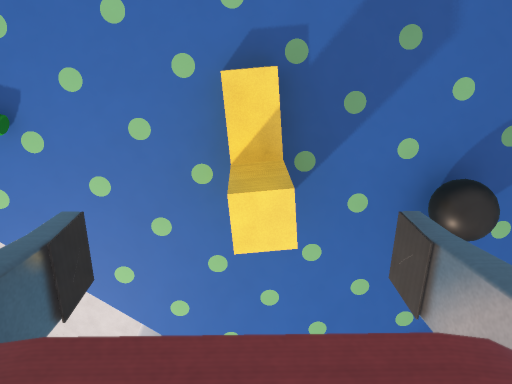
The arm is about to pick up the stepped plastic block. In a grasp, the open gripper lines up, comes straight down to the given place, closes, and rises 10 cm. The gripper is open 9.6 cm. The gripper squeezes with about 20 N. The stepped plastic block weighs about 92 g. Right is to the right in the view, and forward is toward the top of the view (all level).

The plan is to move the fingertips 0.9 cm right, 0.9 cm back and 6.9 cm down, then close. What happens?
It's held firmly, and lifts cleanly.

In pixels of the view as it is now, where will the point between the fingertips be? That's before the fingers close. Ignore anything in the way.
(261, 196)
